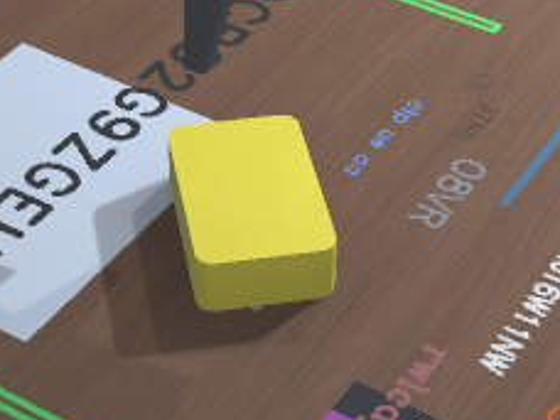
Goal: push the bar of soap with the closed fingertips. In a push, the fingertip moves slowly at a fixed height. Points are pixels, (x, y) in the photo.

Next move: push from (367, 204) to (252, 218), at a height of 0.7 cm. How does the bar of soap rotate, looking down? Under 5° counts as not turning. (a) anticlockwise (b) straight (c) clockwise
b
